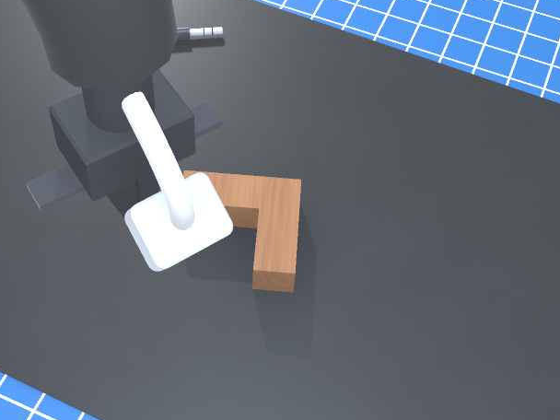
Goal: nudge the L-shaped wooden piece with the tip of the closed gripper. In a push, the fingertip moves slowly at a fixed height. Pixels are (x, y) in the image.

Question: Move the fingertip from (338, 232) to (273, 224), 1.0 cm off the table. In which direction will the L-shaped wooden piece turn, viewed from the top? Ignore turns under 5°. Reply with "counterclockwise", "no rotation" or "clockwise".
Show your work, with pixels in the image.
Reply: In the image, it goes mostly left.
The center of mass is at (253, 218).
The push's line passes through the center of mass.
Pushing left, through the center of mass, slides it with almost no turn.
Answer: no rotation
